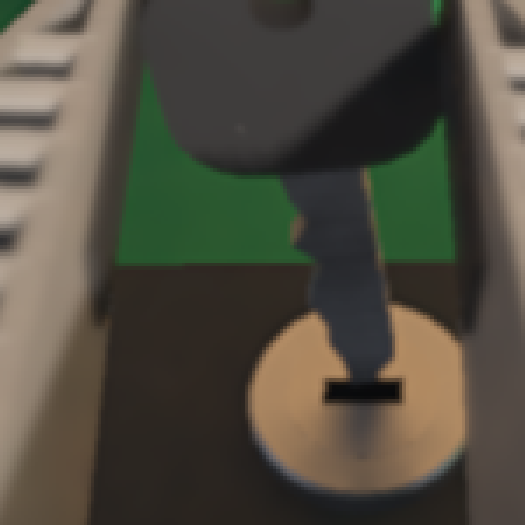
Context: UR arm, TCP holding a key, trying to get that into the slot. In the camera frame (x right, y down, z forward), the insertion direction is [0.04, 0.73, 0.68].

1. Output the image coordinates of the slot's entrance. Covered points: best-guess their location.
x=363, y=391
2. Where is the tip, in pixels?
x=361, y=371
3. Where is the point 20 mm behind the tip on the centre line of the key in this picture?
x=327, y=206
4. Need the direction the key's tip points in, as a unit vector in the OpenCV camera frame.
[0.13, 0.74, 0.66]
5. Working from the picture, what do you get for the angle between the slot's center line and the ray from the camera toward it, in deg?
34
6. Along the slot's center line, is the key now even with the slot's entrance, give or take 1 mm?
yes
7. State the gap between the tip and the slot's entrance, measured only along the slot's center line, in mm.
0.3
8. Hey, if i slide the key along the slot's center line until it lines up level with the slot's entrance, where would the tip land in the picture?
x=361, y=372
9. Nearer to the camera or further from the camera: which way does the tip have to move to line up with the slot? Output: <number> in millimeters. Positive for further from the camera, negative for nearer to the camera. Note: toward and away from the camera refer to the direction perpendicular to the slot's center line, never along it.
-1.8
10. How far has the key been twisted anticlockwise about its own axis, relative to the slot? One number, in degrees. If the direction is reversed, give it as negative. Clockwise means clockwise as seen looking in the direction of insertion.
+1
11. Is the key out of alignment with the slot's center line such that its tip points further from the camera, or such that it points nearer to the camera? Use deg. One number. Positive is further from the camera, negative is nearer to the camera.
-1
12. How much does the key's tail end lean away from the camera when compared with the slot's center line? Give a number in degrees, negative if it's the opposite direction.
+1
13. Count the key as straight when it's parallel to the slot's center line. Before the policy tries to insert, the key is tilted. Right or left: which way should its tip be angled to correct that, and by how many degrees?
Left, 5 degrees
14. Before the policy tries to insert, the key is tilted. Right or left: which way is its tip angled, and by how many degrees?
Right, 5 degrees
